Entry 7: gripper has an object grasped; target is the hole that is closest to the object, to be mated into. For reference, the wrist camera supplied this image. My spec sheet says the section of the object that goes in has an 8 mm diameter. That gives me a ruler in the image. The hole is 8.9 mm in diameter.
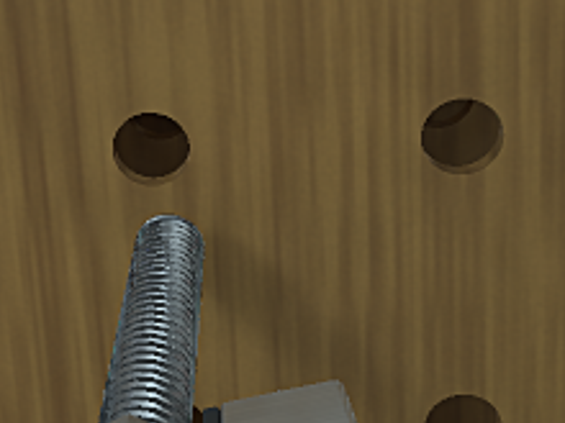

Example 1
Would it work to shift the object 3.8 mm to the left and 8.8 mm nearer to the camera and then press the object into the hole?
Not yet. Swing the object's rear end 3° nearer to the camera, pivoting on its tip. Then make that move, and slide it straight in.
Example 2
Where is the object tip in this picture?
[169, 244]
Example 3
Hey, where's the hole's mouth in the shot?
[151, 149]
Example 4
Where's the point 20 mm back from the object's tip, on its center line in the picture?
[156, 339]
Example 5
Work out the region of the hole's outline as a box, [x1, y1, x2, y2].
[112, 112, 190, 185]
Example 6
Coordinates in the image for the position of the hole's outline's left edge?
[112, 143]
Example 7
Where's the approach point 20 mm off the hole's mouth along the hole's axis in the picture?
[137, 218]
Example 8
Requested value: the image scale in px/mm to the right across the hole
8.7
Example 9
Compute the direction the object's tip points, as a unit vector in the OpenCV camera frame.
[0.12, -0.31, 0.94]
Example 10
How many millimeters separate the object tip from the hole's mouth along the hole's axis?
5.3 mm
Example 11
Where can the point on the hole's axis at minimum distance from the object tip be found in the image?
[147, 165]
